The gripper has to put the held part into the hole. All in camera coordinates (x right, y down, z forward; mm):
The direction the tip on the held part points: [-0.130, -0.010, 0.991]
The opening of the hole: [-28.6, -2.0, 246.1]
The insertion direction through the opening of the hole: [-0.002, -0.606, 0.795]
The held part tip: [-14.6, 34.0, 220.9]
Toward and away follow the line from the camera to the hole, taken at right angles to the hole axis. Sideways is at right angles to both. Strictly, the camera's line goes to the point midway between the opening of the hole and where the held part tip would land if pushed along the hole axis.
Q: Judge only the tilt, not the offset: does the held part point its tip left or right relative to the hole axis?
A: Left
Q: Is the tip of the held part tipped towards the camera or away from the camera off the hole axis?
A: Away
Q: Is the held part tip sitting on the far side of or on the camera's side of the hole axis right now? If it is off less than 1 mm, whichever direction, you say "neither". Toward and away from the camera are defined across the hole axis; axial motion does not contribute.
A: Far side
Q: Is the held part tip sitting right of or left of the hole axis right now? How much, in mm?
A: Right, 15.6 mm
